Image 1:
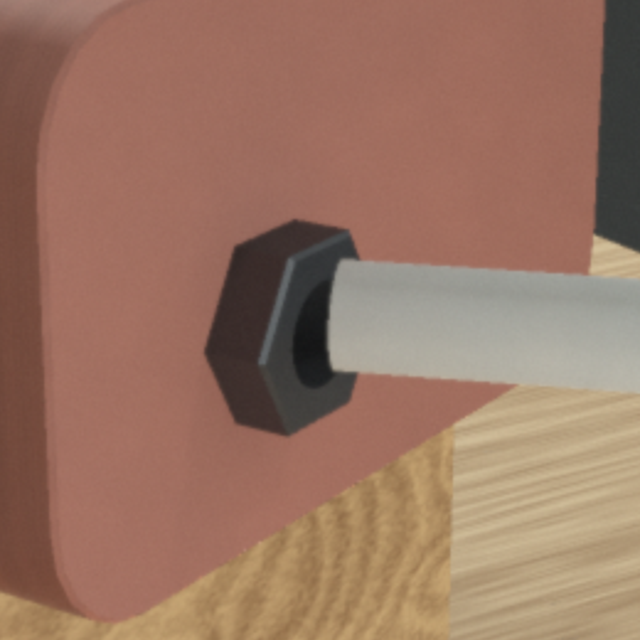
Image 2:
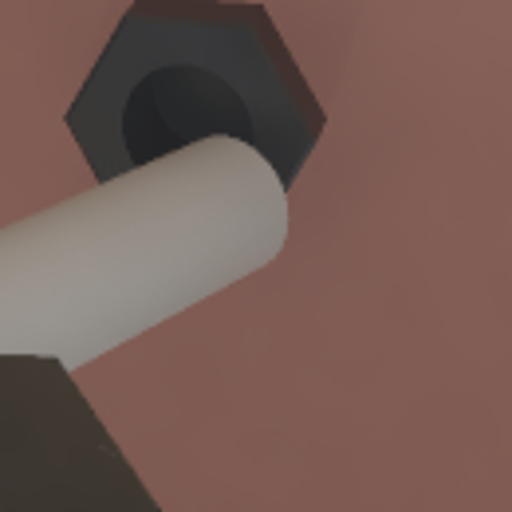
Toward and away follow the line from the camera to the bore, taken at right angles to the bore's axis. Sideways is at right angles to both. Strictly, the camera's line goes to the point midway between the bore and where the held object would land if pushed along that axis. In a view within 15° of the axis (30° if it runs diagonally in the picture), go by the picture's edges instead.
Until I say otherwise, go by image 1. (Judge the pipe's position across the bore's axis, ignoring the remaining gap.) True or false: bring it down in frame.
True

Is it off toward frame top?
Yes

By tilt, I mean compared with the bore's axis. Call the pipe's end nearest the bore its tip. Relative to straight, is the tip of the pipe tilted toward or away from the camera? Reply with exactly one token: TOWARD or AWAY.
TOWARD

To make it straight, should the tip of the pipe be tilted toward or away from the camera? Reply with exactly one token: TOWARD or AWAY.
AWAY

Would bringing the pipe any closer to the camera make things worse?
Yes

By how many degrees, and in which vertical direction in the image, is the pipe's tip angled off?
8° down

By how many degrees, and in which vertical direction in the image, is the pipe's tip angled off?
8° down
